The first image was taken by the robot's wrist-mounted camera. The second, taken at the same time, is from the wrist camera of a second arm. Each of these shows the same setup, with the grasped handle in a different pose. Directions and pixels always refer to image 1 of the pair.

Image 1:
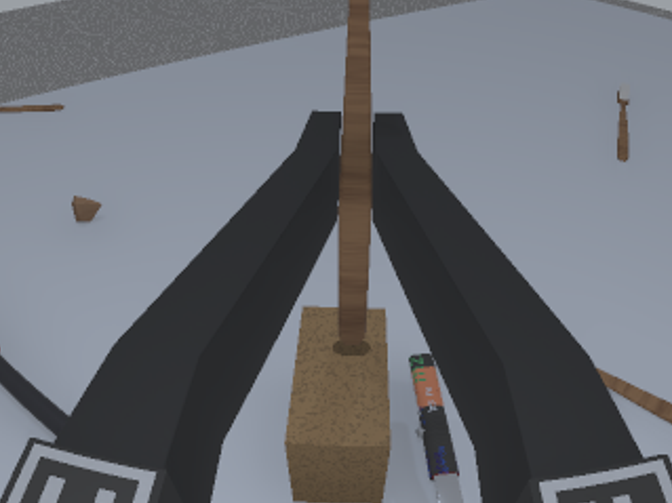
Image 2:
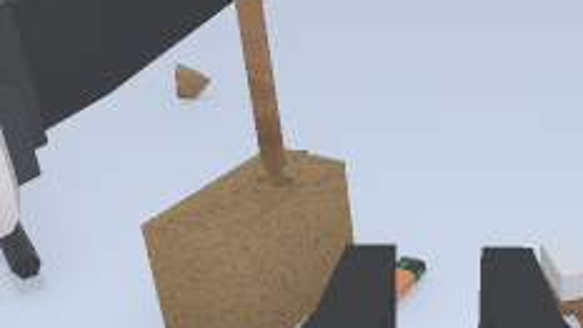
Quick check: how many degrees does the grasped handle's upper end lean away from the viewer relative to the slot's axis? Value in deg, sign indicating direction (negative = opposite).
0
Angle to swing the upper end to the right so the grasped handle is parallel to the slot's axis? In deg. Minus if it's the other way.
0
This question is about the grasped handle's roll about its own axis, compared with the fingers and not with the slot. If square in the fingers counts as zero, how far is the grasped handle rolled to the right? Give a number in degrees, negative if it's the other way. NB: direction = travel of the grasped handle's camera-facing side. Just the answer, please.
0
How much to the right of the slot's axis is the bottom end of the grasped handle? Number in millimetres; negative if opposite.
0.0
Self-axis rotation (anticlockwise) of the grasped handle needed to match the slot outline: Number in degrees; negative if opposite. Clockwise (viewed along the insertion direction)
0
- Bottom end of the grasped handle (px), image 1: (351, 342)

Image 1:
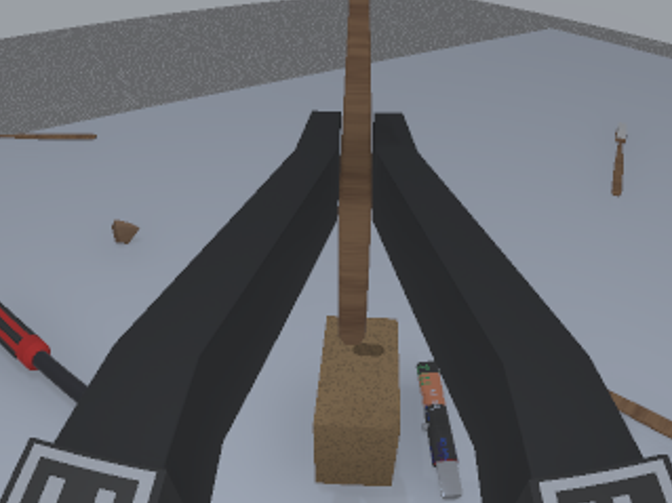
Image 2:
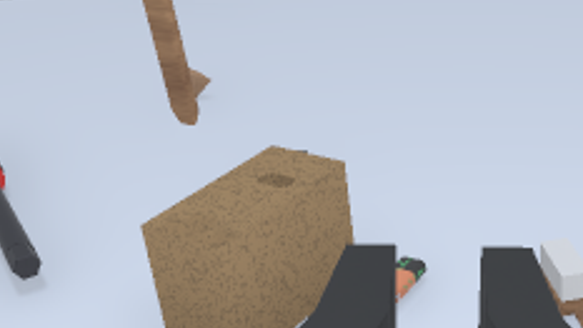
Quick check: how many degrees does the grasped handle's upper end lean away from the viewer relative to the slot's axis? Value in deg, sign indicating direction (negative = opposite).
-3
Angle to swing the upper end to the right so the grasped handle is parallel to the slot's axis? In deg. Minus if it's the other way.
0
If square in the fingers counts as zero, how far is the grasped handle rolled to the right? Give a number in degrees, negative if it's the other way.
0
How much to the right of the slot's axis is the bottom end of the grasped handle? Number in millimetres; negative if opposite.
-6.1
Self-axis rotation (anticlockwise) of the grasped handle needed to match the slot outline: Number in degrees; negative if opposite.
-1
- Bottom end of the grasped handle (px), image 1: (351, 342)

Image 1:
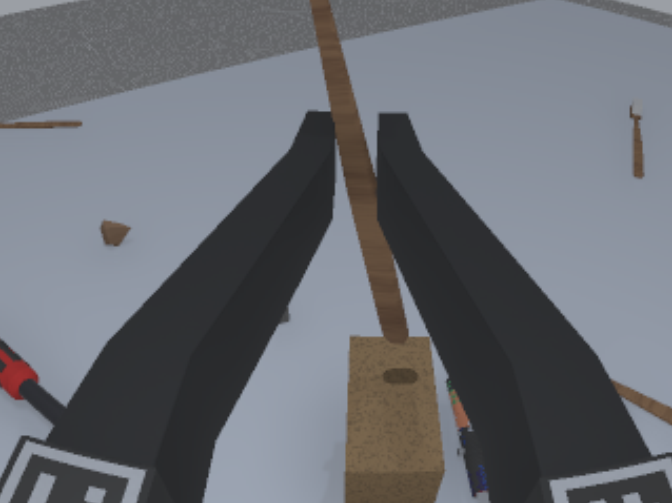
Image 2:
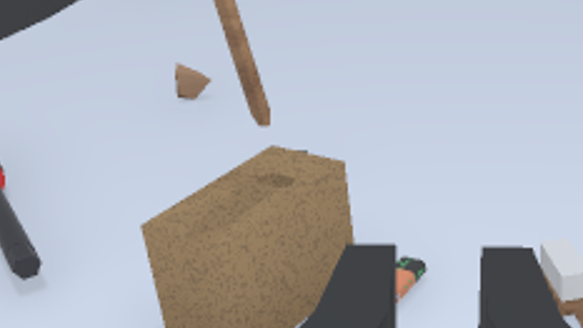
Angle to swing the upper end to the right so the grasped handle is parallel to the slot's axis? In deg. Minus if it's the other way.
12
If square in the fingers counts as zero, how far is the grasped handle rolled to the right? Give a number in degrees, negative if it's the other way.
-19
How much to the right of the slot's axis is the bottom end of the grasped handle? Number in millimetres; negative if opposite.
-2.4
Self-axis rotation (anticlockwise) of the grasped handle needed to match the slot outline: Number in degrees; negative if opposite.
19
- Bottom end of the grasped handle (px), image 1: (397, 341)

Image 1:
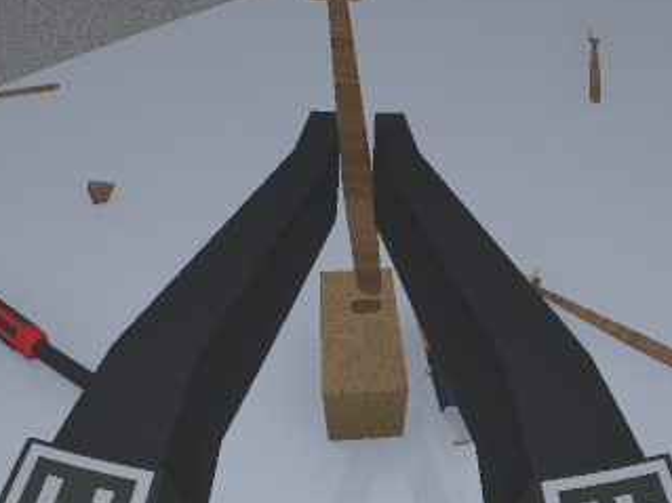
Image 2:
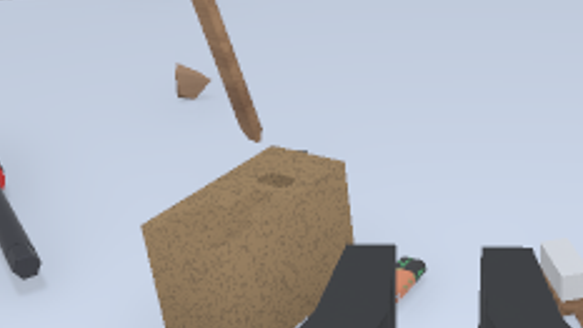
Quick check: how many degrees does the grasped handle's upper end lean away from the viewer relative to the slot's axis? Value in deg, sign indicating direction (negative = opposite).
-11
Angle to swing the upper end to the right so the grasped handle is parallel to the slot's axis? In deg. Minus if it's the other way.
3
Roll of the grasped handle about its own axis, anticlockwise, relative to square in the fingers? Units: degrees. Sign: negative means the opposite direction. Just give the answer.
-10
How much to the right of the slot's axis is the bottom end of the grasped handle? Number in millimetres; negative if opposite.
1.3
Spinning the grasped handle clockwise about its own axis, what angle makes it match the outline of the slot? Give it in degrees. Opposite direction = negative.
-15
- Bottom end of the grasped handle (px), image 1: (370, 292)
